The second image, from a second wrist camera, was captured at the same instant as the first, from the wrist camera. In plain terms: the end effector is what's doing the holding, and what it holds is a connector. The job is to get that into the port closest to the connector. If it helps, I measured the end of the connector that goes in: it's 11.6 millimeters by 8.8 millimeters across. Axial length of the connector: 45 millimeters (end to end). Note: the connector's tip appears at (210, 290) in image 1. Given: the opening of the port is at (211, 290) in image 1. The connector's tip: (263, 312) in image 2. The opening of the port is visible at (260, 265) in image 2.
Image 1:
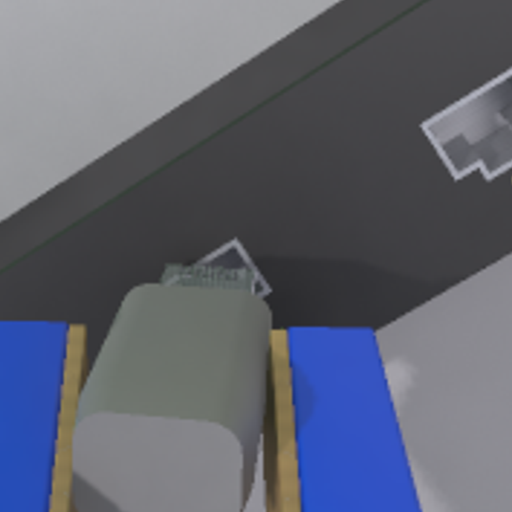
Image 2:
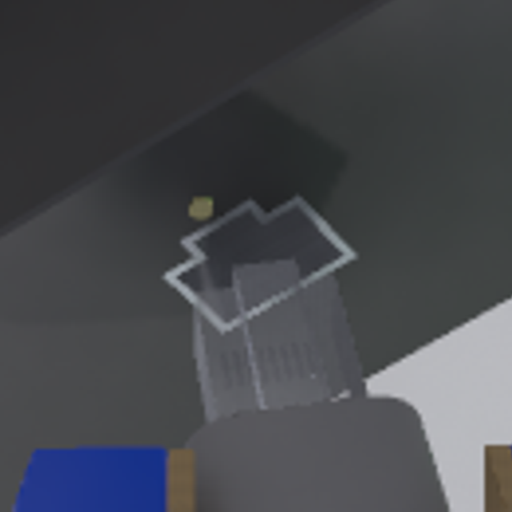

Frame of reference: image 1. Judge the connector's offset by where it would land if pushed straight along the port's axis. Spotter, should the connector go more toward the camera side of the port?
No

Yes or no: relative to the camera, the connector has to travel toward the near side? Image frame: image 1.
No

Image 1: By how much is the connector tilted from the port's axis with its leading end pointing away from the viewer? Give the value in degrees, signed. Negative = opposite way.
-3

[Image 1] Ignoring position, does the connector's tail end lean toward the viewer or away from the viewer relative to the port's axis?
Away

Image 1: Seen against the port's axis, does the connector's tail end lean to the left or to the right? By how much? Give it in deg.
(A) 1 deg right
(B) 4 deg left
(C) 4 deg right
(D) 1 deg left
B

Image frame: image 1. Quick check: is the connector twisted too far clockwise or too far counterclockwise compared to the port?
clockwise

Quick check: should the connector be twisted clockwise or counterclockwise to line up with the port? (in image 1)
counterclockwise

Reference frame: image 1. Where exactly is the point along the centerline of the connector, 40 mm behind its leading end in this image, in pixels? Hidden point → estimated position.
(164, 448)

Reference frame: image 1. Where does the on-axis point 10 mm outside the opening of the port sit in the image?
(207, 318)

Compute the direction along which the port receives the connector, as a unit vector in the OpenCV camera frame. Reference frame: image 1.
[0.09, -0.25, 0.96]

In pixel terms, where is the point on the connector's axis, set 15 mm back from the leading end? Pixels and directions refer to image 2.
(300, 470)

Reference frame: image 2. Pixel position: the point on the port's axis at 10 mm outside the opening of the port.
(273, 368)

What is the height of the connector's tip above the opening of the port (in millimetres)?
3 mm

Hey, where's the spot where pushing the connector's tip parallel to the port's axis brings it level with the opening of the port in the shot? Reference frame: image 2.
(259, 277)

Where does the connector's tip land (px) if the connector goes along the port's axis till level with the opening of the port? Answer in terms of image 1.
(211, 280)

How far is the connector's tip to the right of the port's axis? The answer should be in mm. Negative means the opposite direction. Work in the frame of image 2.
0
